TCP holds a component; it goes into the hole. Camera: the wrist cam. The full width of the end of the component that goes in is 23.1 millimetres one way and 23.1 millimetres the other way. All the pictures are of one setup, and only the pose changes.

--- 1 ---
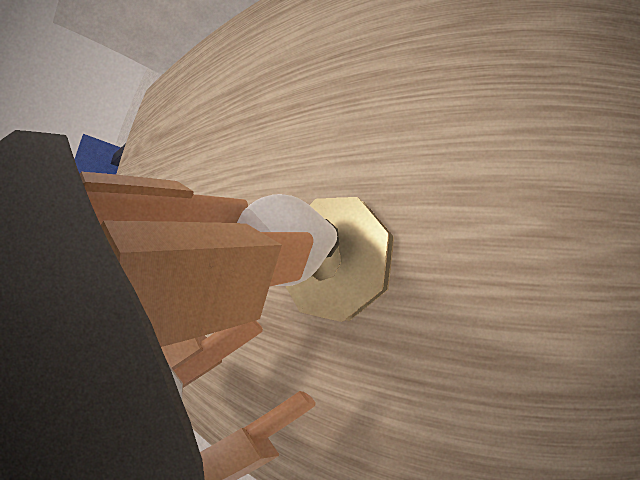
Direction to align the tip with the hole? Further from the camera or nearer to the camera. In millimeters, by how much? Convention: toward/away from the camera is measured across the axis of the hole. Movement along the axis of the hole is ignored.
2.3 mm further

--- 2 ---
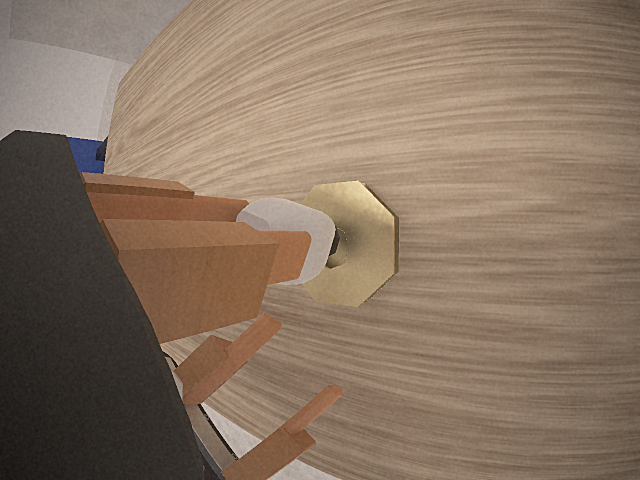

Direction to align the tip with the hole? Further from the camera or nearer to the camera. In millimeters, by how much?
0.6 mm further
